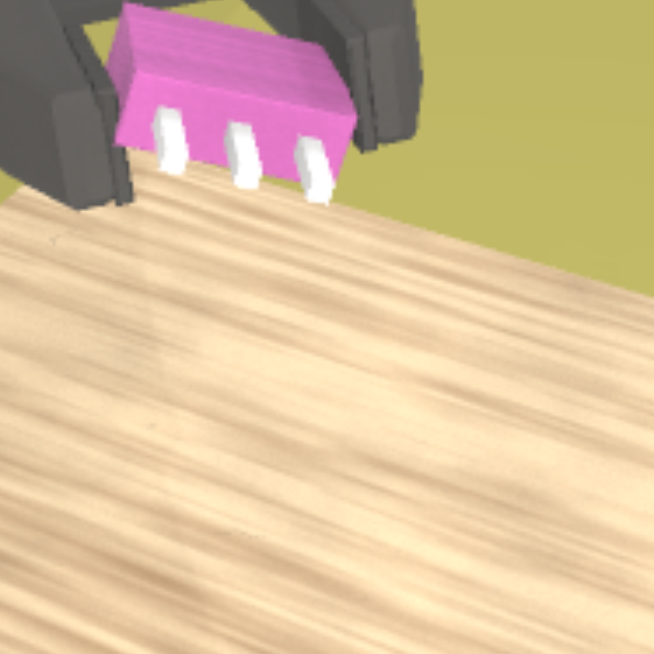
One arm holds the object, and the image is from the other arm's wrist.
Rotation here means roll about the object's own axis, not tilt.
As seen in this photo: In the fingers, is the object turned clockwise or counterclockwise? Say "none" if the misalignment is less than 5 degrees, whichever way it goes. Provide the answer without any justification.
Clockwise
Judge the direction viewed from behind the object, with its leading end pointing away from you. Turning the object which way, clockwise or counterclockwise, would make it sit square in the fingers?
Clockwise
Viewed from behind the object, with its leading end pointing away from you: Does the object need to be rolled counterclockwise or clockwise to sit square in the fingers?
Clockwise
